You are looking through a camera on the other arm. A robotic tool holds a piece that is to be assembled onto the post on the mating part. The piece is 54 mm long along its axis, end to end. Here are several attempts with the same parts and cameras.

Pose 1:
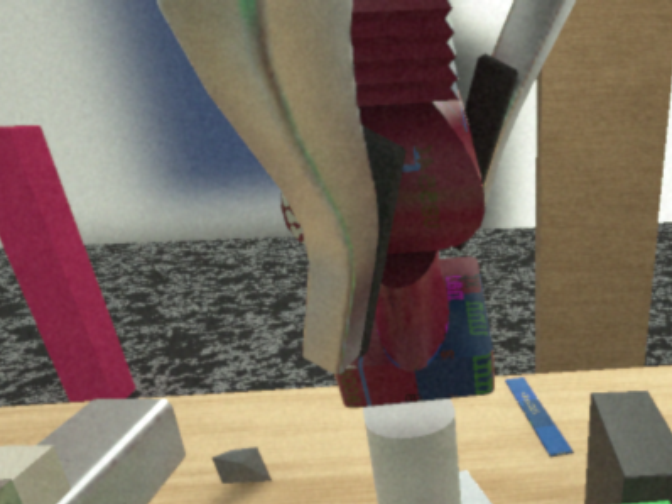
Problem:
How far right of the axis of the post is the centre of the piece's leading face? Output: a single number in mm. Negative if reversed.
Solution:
3.2
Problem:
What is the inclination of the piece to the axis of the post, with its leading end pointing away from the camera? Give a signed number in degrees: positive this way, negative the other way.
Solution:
14
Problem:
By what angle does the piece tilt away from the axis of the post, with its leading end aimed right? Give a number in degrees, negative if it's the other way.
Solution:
3
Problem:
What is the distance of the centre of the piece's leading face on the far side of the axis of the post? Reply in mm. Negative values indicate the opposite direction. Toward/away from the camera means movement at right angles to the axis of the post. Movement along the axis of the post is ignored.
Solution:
-1.4
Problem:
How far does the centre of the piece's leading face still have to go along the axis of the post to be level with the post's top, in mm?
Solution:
13.0 mm

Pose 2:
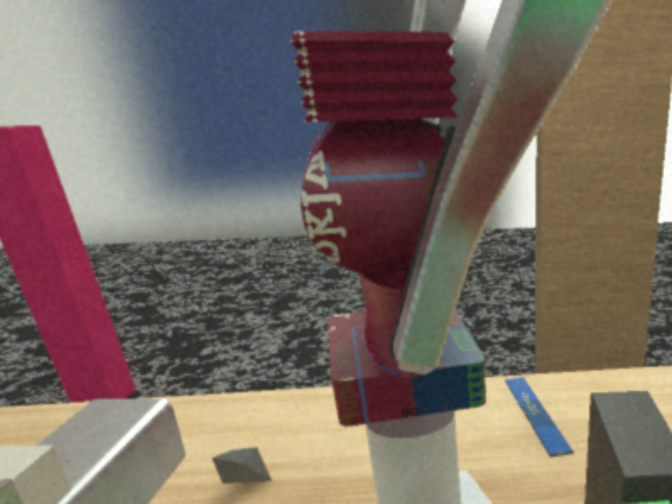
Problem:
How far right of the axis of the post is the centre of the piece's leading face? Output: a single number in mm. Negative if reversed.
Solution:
0.0
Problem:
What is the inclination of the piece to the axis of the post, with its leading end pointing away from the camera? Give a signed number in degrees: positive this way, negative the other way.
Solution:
0
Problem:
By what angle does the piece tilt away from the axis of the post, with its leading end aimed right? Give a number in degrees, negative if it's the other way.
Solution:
0
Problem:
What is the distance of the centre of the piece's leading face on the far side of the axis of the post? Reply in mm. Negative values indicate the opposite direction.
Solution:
0.0
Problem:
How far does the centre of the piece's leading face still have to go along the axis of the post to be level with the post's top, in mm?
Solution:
6.1 mm
